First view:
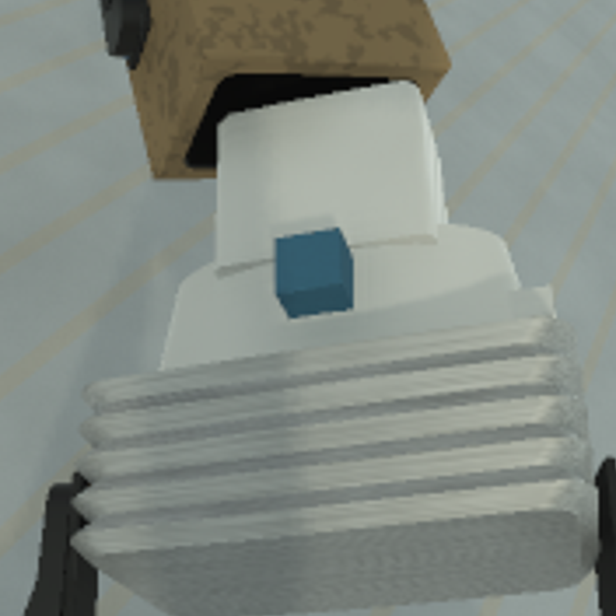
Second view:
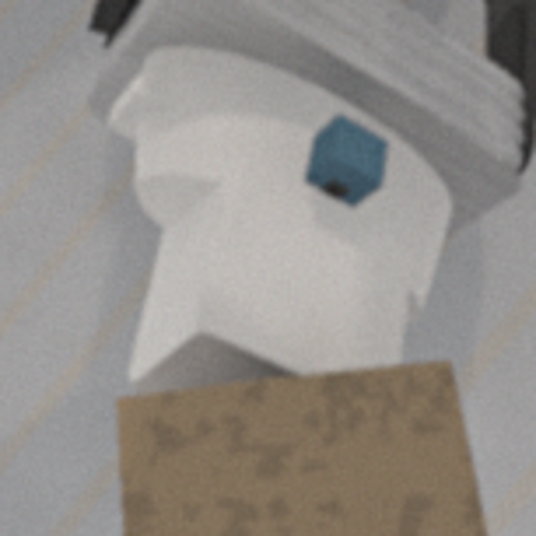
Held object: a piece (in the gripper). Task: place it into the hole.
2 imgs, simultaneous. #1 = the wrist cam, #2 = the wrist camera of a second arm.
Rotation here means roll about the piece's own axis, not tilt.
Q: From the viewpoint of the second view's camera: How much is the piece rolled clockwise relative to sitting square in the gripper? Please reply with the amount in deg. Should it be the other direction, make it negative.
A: +13
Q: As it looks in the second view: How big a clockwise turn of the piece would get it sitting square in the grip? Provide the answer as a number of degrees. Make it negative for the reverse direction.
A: -13
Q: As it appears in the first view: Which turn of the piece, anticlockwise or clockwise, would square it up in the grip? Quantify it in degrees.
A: 13 deg clockwise
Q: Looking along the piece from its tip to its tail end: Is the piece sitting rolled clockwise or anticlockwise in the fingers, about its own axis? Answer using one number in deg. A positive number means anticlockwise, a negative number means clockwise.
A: -13
